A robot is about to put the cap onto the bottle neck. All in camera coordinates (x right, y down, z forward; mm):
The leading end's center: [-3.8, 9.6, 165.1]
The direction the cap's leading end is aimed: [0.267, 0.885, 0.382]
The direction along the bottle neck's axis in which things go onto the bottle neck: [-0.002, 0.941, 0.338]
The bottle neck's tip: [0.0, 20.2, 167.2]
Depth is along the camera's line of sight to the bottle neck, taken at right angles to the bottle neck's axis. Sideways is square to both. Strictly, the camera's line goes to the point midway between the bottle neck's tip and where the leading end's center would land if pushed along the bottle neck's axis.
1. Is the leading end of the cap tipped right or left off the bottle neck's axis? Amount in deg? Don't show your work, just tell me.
16° right

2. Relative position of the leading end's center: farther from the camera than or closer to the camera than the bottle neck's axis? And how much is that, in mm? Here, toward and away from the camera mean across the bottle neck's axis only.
1.7 mm farther

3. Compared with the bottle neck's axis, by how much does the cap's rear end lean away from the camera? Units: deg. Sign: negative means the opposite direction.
-3

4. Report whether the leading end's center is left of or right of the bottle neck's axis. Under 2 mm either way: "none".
left
